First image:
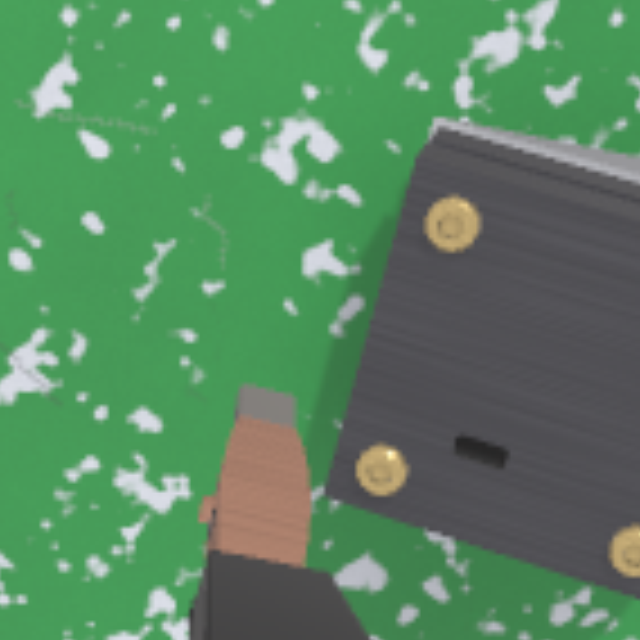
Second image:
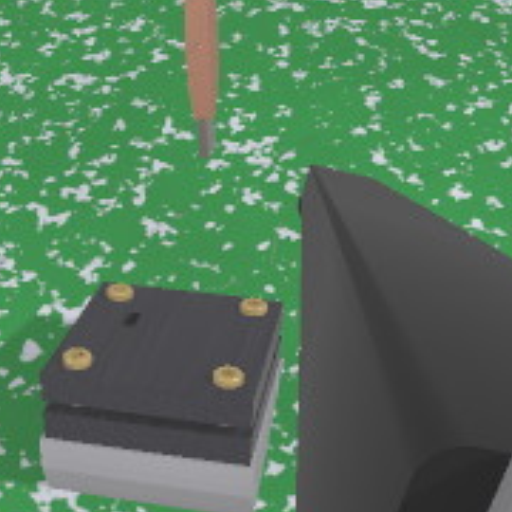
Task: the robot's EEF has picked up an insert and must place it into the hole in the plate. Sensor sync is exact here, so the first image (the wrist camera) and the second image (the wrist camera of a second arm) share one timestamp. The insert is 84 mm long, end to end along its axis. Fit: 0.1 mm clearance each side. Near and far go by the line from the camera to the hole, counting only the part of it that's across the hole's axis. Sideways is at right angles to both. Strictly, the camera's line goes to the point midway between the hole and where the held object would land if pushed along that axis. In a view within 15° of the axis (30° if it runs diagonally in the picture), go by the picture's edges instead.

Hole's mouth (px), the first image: x=480, y=452
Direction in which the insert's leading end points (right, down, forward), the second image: [0.03, 0.72, 0.69]
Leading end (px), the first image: x=266, y=399
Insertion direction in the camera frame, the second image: [-0.03, 0.86, 0.51]
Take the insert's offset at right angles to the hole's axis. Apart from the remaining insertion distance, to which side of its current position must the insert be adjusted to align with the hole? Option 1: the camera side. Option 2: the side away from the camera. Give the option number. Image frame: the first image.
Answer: 2
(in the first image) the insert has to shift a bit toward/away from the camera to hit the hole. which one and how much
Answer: away, 6 mm
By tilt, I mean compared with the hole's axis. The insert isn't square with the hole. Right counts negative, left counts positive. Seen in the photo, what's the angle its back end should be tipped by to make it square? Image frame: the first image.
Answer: 13°
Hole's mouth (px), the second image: x=131, y=318
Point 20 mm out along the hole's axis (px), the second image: x=129, y=226
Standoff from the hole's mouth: 30 mm
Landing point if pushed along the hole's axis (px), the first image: x=336, y=305
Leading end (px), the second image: x=207, y=151
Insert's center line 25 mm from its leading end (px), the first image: x=258, y=524
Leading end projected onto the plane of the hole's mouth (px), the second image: x=204, y=284
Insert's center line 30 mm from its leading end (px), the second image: x=200, y=15
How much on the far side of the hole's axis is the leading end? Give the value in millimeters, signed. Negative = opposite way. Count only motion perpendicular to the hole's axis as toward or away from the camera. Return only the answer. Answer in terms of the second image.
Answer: 16
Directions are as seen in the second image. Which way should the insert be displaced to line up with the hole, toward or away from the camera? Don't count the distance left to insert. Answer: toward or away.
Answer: toward
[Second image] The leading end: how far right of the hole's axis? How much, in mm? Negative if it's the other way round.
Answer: 15
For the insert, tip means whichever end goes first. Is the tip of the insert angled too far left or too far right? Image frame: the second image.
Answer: Too far right
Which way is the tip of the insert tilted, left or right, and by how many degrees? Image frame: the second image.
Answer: Right, 4 degrees
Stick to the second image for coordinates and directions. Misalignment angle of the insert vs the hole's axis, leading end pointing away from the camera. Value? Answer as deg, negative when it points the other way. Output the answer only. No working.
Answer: 13
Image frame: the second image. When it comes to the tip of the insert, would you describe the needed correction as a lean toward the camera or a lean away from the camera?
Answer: Toward
